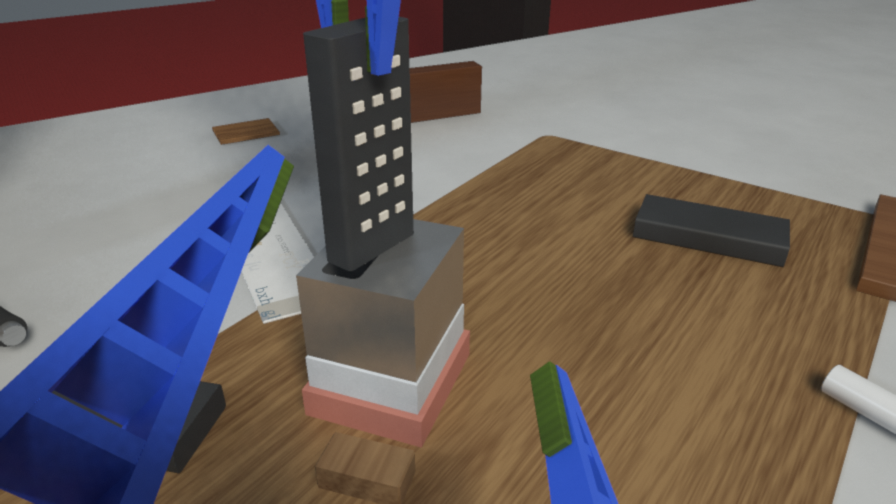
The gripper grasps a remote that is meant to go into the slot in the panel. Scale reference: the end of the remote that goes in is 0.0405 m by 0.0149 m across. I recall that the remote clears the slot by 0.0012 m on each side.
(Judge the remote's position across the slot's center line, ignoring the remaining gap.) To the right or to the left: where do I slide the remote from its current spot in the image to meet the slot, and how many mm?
To the left, 4.3 mm
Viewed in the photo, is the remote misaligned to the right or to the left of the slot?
Right
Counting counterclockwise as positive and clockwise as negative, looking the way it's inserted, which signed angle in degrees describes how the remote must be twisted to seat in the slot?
18°
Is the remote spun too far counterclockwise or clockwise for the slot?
Clockwise
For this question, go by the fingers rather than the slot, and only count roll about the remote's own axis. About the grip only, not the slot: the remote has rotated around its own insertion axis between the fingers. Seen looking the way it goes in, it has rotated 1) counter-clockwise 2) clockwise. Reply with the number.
1
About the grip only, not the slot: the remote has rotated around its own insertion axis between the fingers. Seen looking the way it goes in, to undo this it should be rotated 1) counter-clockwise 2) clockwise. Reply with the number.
2
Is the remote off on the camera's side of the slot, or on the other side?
the other side
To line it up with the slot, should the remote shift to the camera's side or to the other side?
the camera's side
